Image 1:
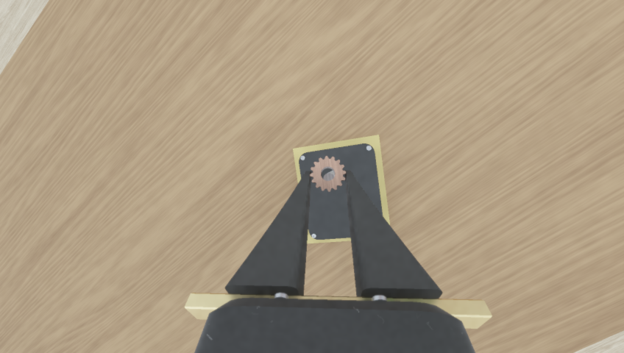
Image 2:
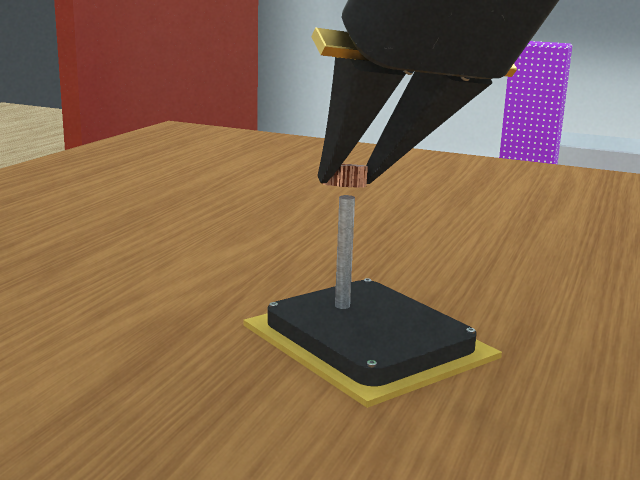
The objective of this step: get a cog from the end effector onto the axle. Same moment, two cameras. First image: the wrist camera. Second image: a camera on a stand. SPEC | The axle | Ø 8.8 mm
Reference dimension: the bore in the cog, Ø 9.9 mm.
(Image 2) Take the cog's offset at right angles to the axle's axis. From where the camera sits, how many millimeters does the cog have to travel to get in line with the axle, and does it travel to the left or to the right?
1.8 mm, to the right

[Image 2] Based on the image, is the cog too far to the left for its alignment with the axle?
Yes

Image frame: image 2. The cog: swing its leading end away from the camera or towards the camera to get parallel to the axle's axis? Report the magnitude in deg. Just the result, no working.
away, 10°

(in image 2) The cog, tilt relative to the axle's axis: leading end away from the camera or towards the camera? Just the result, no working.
towards

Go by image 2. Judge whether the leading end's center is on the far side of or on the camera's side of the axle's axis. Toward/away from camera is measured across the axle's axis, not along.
far side

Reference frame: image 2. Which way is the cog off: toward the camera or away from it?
Away from the camera, 3.1 mm.

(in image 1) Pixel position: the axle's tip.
(328, 178)

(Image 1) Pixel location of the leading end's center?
(327, 174)

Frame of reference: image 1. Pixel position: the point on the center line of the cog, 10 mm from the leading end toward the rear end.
(327, 173)

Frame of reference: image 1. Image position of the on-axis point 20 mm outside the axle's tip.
(325, 181)

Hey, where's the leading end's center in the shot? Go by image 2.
(344, 185)

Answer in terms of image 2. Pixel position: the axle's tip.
(347, 197)

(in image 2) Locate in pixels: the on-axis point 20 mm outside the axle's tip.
(348, 162)

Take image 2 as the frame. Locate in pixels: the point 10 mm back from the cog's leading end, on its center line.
(345, 167)

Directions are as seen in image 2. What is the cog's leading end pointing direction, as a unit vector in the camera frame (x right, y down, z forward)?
[-0.06, 0.99, 0.14]

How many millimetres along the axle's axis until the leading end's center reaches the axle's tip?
5.9 mm

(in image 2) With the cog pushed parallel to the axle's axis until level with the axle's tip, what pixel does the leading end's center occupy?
(343, 195)

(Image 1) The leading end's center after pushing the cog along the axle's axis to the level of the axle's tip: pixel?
(328, 174)

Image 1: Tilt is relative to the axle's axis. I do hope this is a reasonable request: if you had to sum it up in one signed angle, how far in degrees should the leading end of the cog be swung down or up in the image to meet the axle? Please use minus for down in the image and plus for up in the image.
+8°

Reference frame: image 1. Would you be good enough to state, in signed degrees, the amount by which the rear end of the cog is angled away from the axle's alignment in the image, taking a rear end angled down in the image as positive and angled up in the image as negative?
-8°
